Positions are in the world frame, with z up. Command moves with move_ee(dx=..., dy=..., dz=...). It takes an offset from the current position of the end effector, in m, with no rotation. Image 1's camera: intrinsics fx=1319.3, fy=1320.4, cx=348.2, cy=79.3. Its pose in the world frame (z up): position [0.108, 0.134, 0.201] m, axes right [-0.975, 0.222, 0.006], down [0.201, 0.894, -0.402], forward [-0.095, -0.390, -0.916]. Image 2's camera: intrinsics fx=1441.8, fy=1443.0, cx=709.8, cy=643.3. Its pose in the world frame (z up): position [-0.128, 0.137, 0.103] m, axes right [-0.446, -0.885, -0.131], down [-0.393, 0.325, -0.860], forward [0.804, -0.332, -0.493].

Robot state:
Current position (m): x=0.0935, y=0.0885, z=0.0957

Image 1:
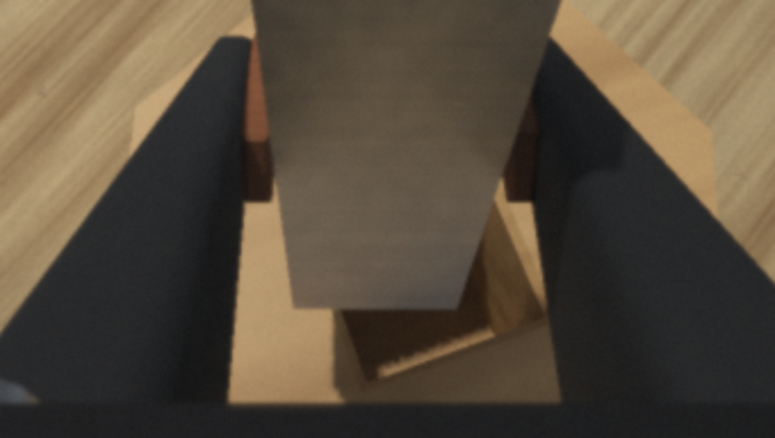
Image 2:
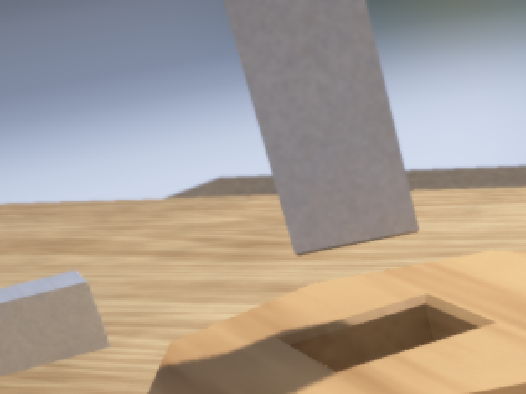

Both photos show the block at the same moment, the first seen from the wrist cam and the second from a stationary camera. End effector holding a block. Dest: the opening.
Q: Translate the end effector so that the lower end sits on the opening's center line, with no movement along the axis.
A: move_ee(dx=-0.0063, dy=0.0008, dz=0.0000)
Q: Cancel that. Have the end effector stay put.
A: move_ee(dx=0.0000, dy=0.0000, dz=0.0000)
